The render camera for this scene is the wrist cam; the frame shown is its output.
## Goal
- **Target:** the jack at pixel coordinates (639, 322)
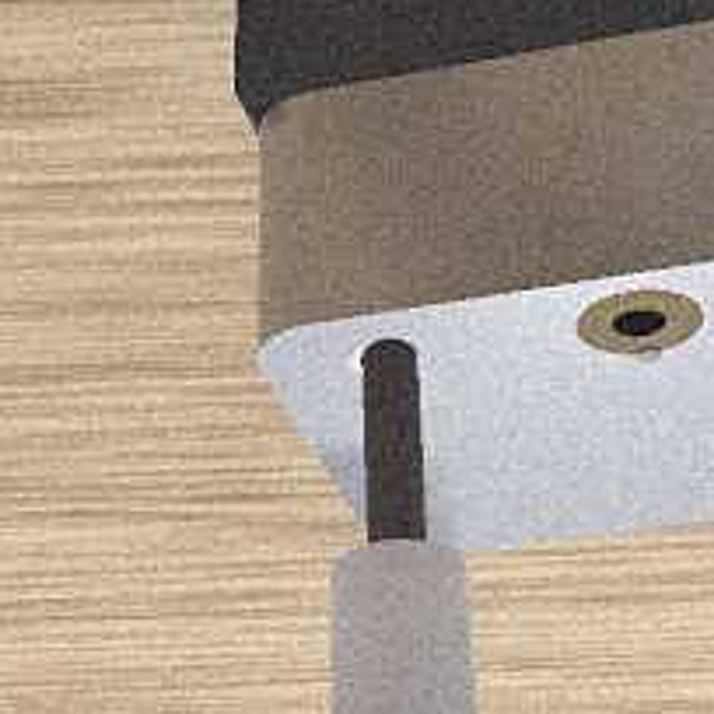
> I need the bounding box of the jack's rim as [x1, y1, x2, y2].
[612, 308, 667, 336]
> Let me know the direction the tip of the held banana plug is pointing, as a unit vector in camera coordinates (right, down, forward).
[-0.04, -0.81, 0.58]
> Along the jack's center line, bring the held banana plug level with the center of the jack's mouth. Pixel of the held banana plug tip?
[385, 235]
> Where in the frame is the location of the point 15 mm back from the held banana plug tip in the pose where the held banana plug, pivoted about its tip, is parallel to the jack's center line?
[395, 542]
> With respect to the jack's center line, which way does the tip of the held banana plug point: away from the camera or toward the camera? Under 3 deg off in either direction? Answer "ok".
Away
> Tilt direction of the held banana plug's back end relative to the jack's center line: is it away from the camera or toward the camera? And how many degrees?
5 deg toward
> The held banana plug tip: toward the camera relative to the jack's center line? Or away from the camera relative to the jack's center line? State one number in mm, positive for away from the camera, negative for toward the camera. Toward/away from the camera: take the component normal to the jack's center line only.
-15.3
